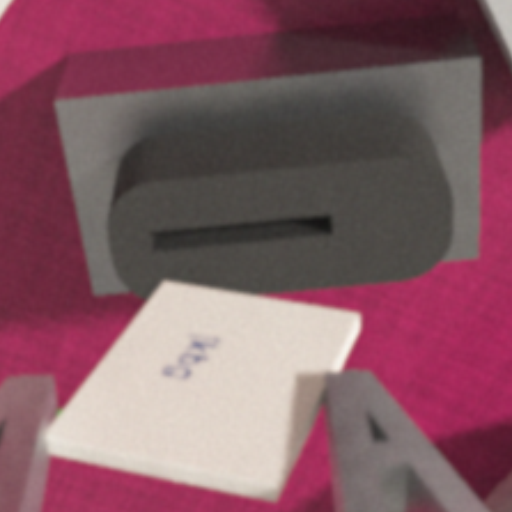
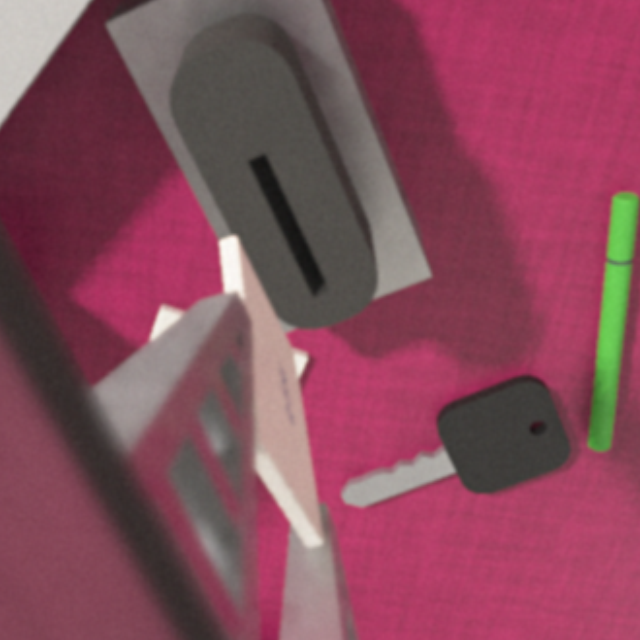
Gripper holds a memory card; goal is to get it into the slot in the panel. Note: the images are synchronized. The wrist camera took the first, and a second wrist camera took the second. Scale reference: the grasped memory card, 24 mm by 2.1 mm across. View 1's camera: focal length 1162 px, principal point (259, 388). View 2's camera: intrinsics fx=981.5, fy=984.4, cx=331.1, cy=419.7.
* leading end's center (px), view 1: (260, 304)
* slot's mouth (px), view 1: (241, 233)
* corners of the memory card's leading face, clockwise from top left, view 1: (164, 280), (360, 312), (359, 328), (165, 295)
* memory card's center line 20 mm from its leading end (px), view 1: (200, 399)
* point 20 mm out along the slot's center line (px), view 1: (243, 308)
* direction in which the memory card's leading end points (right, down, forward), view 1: [0.31, -0.55, 0.77]
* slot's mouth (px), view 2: (290, 229)
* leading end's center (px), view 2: (259, 299)
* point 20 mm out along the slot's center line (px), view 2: (289, 287)
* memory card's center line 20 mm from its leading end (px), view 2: (275, 417)
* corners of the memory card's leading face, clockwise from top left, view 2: (219, 239), (235, 234), (294, 351), (280, 355)
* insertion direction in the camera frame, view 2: [-0.03, -0.57, 0.82]
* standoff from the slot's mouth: 25.0 mm
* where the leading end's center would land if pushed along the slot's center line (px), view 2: (265, 224)
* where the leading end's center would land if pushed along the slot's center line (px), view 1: (255, 210)

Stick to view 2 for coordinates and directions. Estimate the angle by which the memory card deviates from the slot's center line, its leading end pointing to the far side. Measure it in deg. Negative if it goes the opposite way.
-18

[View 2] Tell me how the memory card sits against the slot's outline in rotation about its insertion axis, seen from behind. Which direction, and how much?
Clockwise, 5 degrees

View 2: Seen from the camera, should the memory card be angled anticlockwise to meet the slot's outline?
Yes

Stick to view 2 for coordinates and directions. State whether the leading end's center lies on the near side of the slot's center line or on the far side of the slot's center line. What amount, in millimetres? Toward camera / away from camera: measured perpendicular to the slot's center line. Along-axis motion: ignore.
0.5 mm to the near side

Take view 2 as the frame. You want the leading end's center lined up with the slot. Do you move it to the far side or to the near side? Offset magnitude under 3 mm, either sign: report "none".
none

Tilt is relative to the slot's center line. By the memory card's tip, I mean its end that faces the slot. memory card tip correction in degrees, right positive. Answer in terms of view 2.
8

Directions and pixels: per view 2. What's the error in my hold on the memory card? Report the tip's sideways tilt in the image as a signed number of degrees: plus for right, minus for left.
-8°
